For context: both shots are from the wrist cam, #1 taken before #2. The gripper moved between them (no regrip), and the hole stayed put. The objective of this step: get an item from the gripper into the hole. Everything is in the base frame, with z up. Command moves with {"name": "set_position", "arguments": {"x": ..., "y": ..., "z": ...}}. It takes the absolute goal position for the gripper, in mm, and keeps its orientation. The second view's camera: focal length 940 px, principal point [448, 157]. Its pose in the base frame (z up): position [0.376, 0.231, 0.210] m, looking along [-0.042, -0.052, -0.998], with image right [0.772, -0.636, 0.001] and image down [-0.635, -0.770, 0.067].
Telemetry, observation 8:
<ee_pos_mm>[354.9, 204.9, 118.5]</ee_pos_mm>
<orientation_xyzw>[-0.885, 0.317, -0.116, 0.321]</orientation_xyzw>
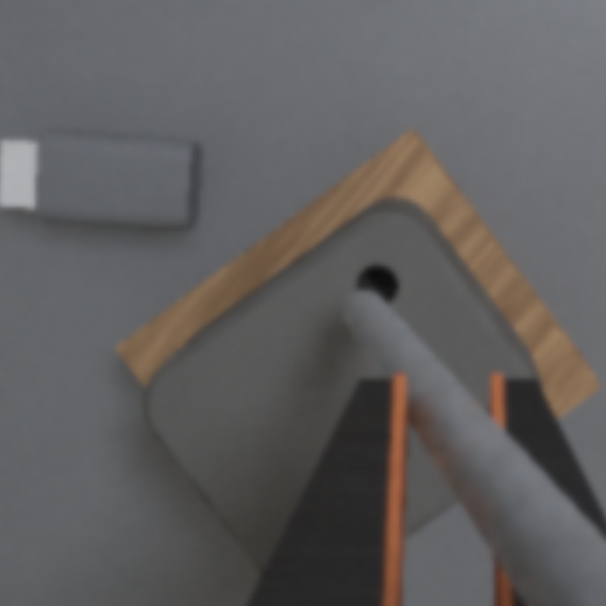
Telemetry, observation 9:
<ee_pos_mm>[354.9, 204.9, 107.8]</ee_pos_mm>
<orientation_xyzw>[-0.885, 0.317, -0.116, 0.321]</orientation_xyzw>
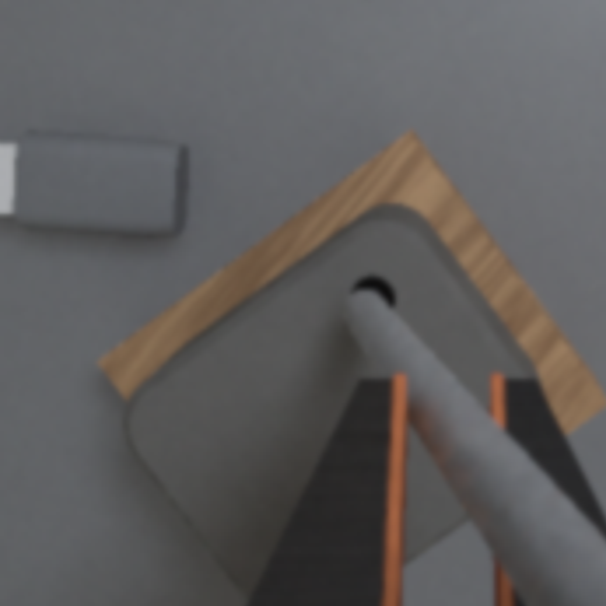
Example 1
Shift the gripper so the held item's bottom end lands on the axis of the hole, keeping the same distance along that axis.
{"name": "set_position", "arguments": {"x": 356.6, "y": 205.1, "z": 107.8}}
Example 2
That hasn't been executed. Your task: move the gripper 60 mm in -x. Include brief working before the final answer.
Now at [354.9, 204.9, 107.8]
Move by [-60.0, 0.0, 0.0]
x: 354.9 - 60.0 = 294.9
y: 204.9 + 0.0 = 204.9
z: 107.8 + 0.0 = 107.8
Final answer: {"name": "set_position", "arguments": {"x": 294.9, "y": 204.9, "z": 107.8}}
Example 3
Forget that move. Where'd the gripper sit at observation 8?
[354.9, 204.9, 118.5]
